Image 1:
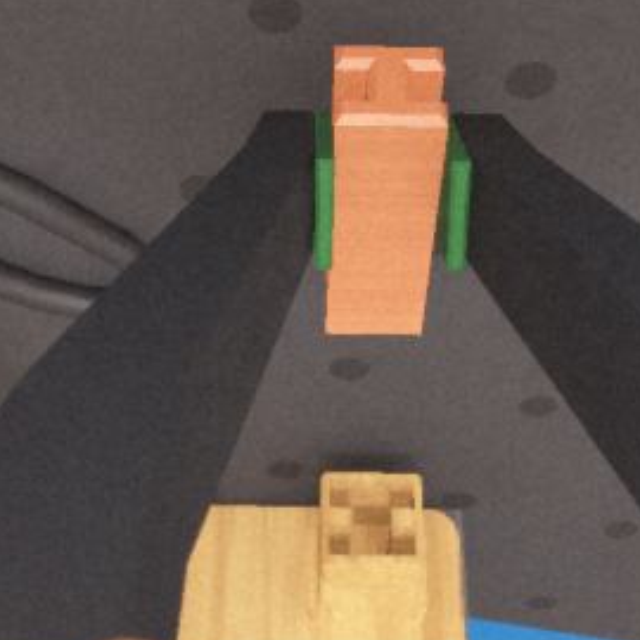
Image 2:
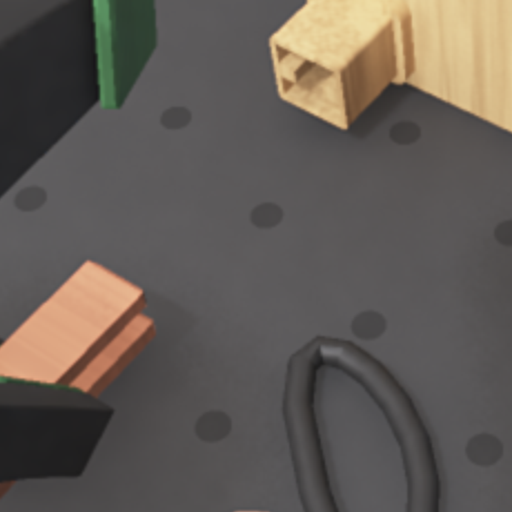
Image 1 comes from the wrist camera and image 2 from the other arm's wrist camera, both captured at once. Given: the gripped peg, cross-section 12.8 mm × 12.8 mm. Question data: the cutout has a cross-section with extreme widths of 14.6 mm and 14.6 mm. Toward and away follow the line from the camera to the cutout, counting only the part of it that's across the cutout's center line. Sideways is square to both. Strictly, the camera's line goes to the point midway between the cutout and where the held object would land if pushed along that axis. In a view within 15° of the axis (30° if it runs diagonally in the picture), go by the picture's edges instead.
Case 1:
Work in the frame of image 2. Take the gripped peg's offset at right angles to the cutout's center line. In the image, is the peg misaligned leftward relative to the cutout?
No
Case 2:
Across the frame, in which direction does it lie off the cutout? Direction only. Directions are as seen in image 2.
right
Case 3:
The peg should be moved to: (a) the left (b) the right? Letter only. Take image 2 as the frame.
a
